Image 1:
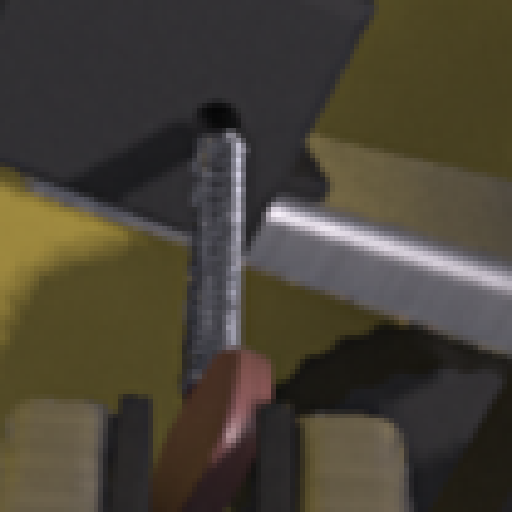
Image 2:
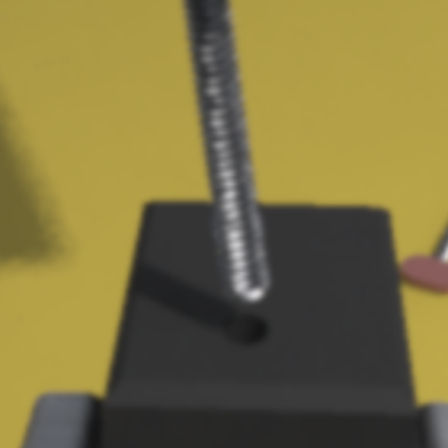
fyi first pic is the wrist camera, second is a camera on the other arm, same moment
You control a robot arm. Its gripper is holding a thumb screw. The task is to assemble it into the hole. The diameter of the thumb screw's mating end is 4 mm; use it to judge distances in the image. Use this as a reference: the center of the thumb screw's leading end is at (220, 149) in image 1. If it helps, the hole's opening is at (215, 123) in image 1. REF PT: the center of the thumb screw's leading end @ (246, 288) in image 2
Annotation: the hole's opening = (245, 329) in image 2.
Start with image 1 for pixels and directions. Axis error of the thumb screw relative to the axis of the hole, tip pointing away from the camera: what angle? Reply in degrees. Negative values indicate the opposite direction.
-5
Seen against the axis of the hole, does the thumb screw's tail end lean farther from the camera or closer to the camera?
farther
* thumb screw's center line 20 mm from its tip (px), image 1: (211, 319)
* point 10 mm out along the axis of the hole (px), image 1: (226, 187)
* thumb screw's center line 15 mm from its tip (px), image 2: (223, 127)
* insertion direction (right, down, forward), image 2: [-0.03, 0.94, 0.33]
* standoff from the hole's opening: 4.1 mm
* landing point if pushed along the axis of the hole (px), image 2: (245, 329)
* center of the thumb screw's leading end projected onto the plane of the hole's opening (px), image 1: (216, 123)
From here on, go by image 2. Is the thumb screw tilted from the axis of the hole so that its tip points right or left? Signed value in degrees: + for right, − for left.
+8
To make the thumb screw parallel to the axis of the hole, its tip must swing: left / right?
left
